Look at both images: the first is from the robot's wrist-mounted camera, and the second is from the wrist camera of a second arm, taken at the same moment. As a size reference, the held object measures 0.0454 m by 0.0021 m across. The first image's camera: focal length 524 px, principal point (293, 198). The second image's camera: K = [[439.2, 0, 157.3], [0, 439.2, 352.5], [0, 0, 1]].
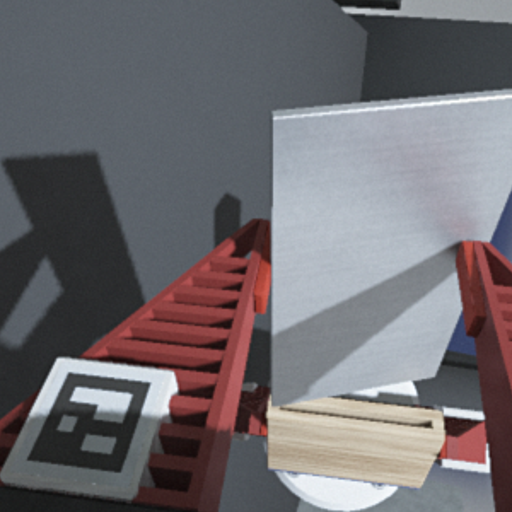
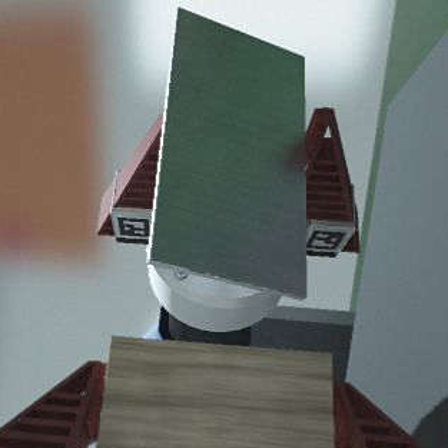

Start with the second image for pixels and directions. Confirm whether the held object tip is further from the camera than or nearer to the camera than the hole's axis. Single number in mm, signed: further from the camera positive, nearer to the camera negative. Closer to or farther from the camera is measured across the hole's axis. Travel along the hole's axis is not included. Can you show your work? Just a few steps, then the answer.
The second image: tip at (230, 281), hole at (218, 350)
The first image: tip at (354, 388), hole at (355, 414)
Let g be the gap along the axis, d the offset away from the second image's camera, and s the offset to the right in the second image
s ≈ 2.1 mm
In the second image it looks 18.2 mm out along the axis: 0.95 g - 0.32 d = 18.2
In the first image it looks 6.3 mm out along the axis: 0.45 g - 0.89 d - 0.08 s = 6.3
Solving: g = 20.1 mm, d = 2.9 mm
Final answer: 2.9
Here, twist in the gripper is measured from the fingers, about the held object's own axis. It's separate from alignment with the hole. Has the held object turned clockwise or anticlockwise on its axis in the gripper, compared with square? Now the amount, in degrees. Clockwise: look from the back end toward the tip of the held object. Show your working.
Across its tip, its midline runs from (147, 262) to (304, 299)
Square in the fingers, that would run from (144, 275) to (317, 288)
So it's rolled about 18° anticlockwise
Final answer: anticlockwise, 18°
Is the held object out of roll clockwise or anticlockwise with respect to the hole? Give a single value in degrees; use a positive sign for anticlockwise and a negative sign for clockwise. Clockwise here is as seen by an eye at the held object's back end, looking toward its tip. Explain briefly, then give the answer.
Across its tip, its midline runs from (147, 262) to (304, 299)
Matched to the hole, that would run from (144, 275) to (317, 288)
So it's rolled about 18° anticlockwise
Final answer: 18
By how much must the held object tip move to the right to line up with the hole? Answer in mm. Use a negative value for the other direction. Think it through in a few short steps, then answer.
Tip at (230, 281), hole at (218, 350)
Gap along the axis ≈ 20.1 mm
Pushed straight in, it lands at (226, 354)
Its miss has a component of 8.4 px to the right
Scale that way ≈ 4.08 px/mm
Offset = 8.4 / 4.08 = 2.1 mm
Final answer: -2.1
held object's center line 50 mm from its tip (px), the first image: (380, 267)
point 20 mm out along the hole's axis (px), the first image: (363, 380)
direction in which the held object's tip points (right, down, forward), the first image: [-0.03, 0.74, 0.67]
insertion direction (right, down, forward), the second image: [-0.09, 0.95, -0.30]
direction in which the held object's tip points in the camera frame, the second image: [-0.09, 0.95, -0.30]
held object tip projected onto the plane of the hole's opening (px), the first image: (347, 422)
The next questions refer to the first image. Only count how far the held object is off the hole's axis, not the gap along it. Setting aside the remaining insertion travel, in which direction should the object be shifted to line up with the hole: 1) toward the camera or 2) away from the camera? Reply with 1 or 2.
2
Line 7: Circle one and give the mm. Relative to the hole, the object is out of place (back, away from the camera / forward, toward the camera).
Forward, toward the camera, 2.9 mm
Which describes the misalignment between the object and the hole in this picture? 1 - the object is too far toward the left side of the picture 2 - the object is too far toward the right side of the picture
1
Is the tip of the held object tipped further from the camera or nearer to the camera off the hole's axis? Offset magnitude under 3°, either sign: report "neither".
neither
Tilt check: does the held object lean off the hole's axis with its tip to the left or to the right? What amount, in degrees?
0°
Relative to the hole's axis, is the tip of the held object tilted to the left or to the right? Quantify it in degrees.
0°
